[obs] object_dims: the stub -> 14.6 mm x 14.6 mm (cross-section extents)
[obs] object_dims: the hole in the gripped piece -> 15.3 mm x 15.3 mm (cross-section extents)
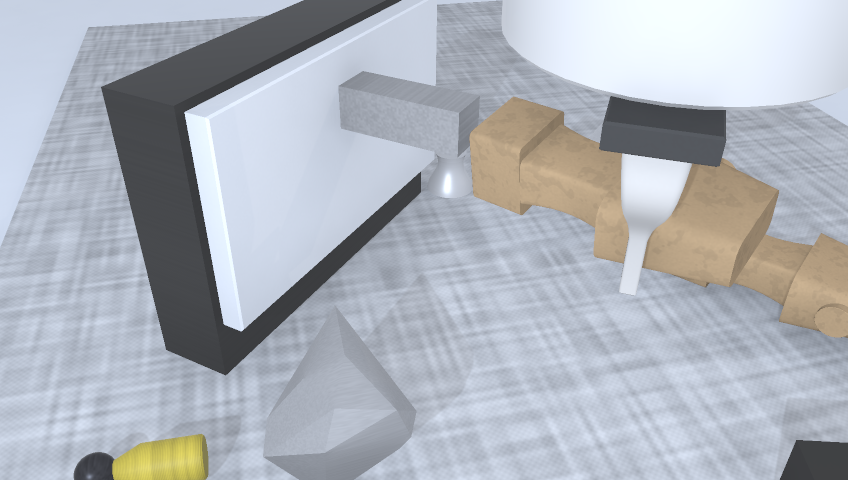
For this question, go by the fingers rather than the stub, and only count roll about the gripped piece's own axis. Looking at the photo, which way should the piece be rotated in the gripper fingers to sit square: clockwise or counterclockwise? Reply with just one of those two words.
clockwise
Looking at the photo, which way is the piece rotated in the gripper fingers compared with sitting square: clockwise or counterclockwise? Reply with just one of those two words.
counterclockwise
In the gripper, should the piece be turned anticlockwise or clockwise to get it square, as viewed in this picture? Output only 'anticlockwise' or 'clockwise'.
clockwise
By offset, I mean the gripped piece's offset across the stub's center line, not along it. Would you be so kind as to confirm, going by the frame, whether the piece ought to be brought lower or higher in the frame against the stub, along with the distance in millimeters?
Higher, 4.2 mm
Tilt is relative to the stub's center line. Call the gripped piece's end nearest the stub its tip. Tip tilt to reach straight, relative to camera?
9.5° toward the camera.
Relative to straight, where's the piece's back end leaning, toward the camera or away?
It's leaning toward the camera.
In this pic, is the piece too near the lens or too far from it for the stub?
Too near
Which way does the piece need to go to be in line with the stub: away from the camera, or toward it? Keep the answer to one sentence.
It needs to go away from the camera.
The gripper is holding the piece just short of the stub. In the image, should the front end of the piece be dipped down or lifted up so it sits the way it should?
down
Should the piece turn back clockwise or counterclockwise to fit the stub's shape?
clockwise
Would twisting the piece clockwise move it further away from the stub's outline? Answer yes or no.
No
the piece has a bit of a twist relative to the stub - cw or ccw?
ccw
